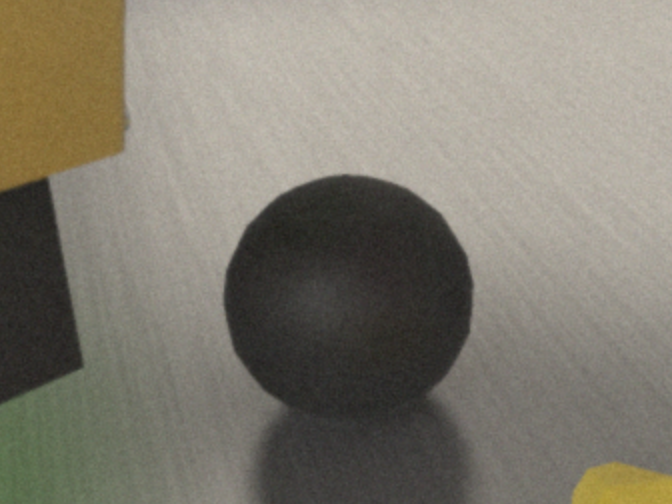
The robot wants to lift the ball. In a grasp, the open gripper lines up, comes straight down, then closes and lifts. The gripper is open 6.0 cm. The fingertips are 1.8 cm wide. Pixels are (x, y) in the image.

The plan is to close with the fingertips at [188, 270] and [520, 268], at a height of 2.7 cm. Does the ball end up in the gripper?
Yes.
